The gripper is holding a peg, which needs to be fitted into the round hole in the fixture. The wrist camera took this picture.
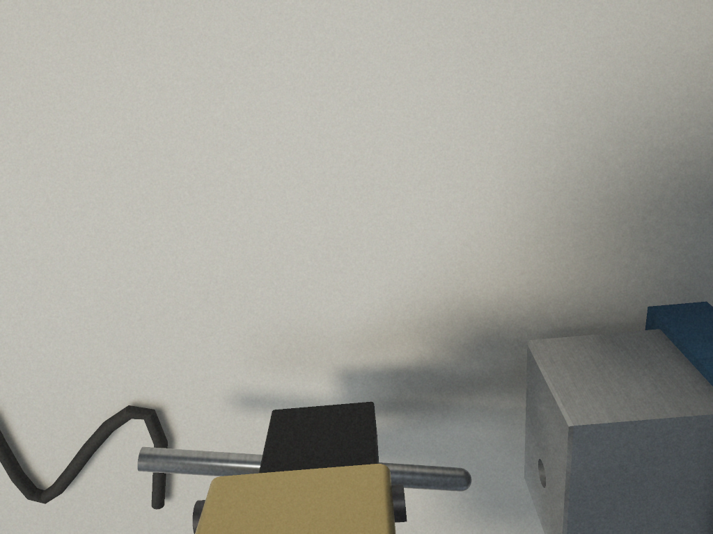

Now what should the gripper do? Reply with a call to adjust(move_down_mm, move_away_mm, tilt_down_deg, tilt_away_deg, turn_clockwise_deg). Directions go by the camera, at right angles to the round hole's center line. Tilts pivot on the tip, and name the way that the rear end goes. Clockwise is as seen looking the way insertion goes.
adjust(-0.2, 1.1, 8, 9, 0)
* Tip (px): (471, 480)
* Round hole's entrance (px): (542, 473)
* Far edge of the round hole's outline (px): (538, 473)
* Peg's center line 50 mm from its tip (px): (212, 463)
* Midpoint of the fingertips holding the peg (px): (329, 455)
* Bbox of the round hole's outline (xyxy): [538, 458, 546, 487]
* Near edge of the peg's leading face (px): (472, 480)
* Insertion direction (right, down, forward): [1.00, -0.09, -0.03]
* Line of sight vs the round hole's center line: 77°
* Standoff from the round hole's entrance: 14.1 mm
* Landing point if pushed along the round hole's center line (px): (543, 474)
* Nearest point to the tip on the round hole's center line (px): (470, 479)
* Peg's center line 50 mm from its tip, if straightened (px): (217, 500)
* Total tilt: 12°
